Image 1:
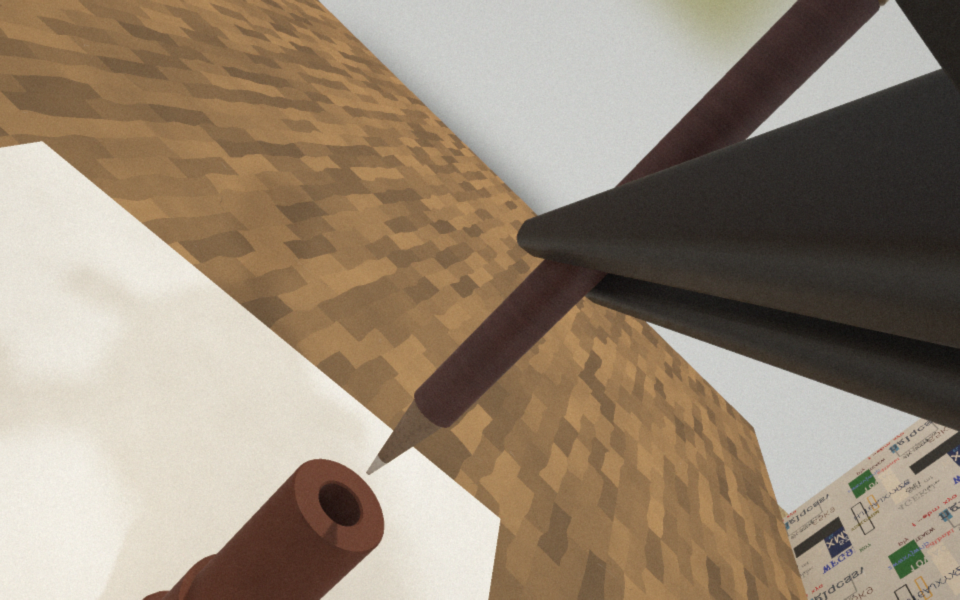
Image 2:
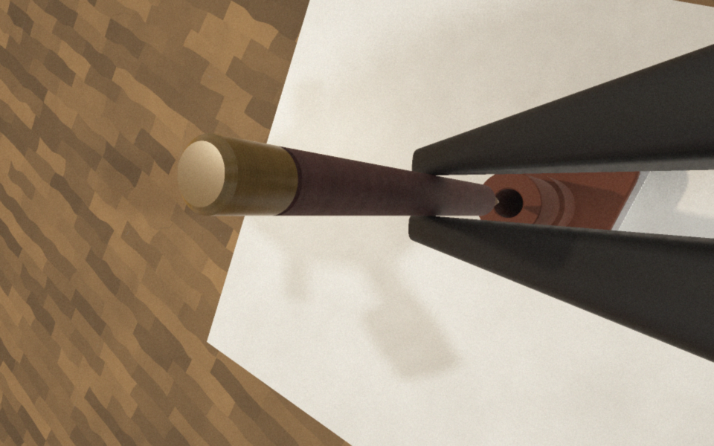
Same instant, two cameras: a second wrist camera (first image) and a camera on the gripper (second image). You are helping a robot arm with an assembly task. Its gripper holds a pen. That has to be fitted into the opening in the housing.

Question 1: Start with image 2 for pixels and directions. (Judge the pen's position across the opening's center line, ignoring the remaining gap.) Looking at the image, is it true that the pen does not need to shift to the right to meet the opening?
No
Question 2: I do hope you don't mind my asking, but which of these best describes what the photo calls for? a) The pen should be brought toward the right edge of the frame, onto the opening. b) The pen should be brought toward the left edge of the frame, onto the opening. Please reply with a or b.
a
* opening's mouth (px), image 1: [341, 503]
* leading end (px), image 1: [368, 473]
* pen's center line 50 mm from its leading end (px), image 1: [538, 303]
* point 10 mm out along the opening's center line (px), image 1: [370, 473]
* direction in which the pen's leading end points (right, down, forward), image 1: [-0.66, 0.68, 0.32]
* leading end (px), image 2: [497, 201]
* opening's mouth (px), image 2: [507, 203]
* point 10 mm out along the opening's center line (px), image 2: [500, 202]
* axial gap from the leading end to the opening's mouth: 8.7 mm
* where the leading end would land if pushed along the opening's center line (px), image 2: [504, 202]
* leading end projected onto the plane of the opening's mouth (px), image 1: [342, 498]
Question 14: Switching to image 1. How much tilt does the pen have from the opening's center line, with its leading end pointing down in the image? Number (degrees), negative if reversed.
0
